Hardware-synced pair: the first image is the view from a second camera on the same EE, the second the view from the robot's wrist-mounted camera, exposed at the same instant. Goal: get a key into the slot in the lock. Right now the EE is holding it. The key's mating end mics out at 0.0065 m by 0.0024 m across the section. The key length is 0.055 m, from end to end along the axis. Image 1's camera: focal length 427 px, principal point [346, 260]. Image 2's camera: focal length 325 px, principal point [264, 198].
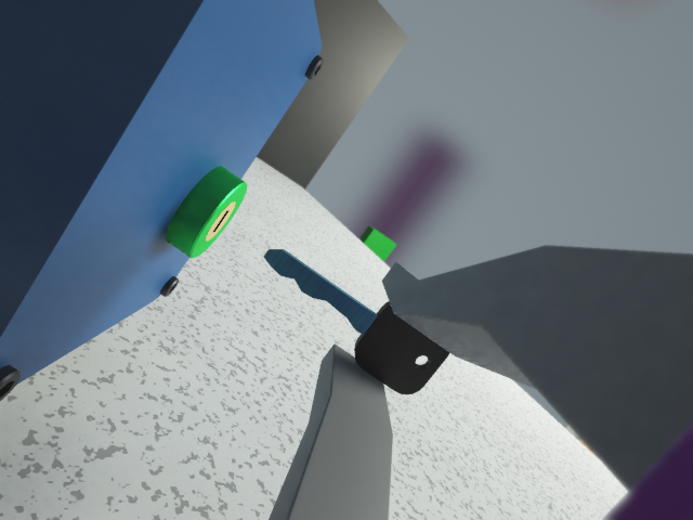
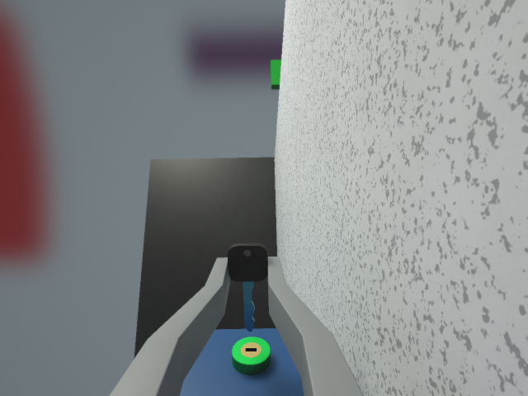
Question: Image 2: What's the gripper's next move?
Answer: It's lined up and straight, so push it straight in.
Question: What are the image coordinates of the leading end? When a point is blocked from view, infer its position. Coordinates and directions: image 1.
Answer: [266, 252]
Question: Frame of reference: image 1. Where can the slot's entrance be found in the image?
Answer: [220, 221]
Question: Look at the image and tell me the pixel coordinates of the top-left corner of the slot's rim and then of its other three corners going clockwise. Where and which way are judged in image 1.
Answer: [226, 210], [229, 210], [215, 231], [212, 232]
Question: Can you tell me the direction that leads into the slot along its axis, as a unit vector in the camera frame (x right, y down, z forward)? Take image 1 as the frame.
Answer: [-0.81, -0.57, -0.10]
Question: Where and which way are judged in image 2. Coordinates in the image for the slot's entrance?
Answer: [251, 349]
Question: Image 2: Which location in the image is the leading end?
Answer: [250, 330]
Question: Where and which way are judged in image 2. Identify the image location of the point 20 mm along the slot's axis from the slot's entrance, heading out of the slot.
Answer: [250, 321]
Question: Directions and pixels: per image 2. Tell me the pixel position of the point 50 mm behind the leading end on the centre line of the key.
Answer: [247, 253]
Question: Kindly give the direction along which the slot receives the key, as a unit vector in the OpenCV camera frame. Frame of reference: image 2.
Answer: [0.02, 0.96, 0.28]
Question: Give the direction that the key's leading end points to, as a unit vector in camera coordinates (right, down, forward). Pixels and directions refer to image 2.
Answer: [0.02, 0.96, 0.28]
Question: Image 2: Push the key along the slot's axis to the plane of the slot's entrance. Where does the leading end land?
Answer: [251, 349]
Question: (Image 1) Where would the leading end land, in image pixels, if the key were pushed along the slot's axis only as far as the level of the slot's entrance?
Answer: [220, 221]
